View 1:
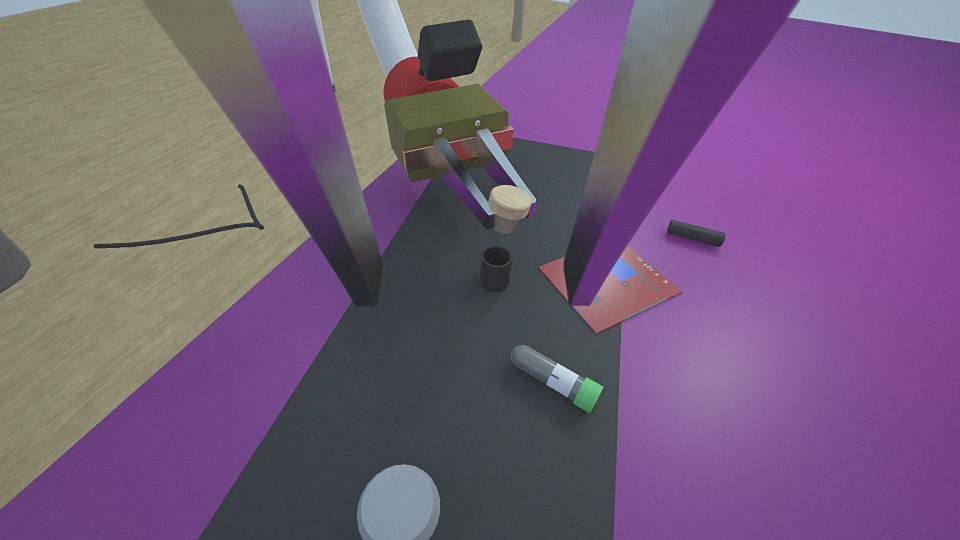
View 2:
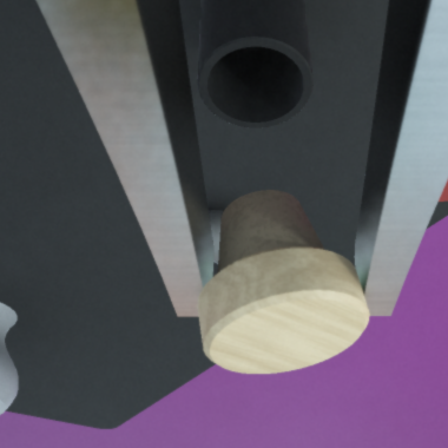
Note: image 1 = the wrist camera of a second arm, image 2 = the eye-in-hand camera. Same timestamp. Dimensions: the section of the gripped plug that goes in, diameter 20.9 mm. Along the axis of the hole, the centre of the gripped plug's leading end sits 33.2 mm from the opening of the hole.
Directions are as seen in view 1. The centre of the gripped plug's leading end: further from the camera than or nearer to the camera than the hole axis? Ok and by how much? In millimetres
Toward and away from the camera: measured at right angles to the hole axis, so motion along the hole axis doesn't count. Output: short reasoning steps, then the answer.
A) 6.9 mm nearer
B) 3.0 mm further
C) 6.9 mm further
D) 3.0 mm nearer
View 1: leading end at (502, 226), hole at (496, 256)
View 2: leading end at (261, 216), hole at (255, 86)
Let g be the gap along the axis, d the offset away from view 1's camera, and s the offset to the right in view 1
s ≈ 2.0 mm
In view 1 it looks 21.9 mm out along the axis: 0.72 g + 0.69 d = 21.9
In view 2 it looks 24.4 mm out along the axis: 0.65 g - 0.66 d + 0.37 s = 24.4
Solving: g = 33.3 mm, d = -3.0 mm
=> D
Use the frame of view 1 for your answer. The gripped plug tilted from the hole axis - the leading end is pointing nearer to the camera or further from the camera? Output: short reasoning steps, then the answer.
If it were straight, the gripped plug would be seen about 50° from end-on
It's seen about 54° from end-on
Its back end leans 54 - 50 = 4° further from the camera, so its leading end points nearer to the camera
=> nearer
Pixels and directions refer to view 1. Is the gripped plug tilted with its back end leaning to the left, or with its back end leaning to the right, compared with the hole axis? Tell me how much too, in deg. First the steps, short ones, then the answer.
Leading end at (502, 226)
20 mm back along its center line: (509, 204)
If it were straight, that would be at (505, 204)
The difference has a component of 3.9 px to the right
At about 1.43 px/mm, that's 3.9 / 1.43 = 2.7 mm
Its back end leans asin(2.7 / 20) = 8° that way, so its leading end points to the left
=> right, 8 degrees
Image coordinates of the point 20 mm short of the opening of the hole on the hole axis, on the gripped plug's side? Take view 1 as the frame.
(498, 237)
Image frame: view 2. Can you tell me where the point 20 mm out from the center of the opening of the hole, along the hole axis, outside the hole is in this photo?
(258, 153)
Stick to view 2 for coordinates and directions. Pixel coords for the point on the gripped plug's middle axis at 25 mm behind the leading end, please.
(286, 329)
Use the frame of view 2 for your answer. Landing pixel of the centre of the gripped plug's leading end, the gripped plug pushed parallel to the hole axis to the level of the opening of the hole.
(257, 99)
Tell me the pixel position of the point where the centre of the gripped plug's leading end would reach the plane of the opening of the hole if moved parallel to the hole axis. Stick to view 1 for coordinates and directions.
(499, 258)
